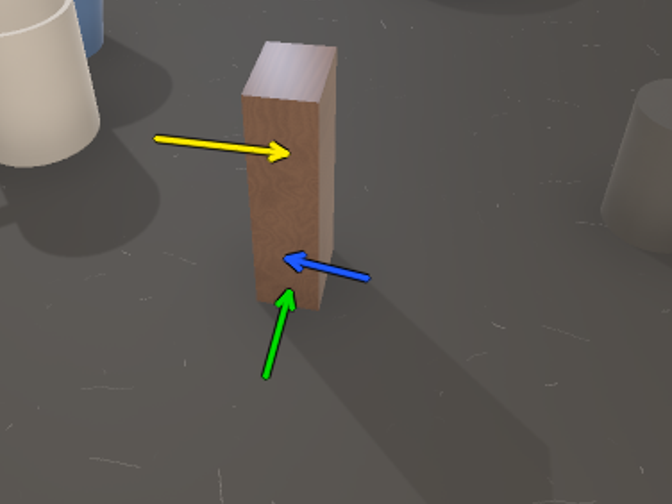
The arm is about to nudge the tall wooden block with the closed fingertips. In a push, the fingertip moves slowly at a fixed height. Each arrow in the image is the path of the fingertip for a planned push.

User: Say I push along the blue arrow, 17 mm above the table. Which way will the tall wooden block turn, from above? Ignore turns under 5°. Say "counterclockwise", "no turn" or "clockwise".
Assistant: clockwise
